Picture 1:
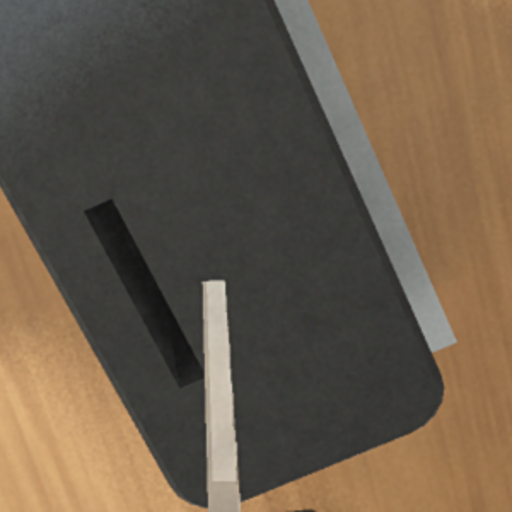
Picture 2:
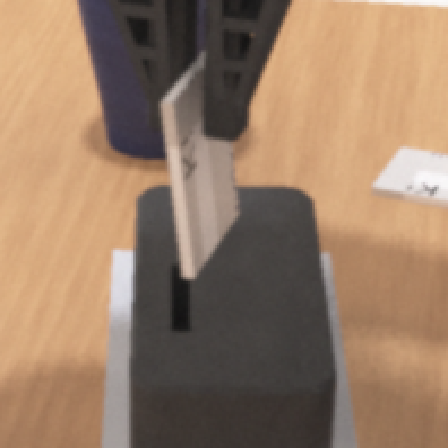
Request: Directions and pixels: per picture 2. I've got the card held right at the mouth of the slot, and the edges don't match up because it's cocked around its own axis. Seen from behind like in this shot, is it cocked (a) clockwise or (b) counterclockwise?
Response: a
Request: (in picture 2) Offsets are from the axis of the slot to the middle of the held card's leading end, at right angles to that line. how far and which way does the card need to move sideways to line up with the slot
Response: 5.2 mm left
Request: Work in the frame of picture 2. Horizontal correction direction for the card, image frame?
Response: left
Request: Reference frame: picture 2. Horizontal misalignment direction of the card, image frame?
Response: right
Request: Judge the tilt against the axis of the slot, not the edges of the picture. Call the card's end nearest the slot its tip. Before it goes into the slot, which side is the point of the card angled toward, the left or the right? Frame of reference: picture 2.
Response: It's angled toward the right.
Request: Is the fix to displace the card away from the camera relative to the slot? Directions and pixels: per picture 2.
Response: Yes
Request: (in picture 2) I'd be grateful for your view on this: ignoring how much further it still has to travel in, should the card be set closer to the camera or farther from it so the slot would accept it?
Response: farther
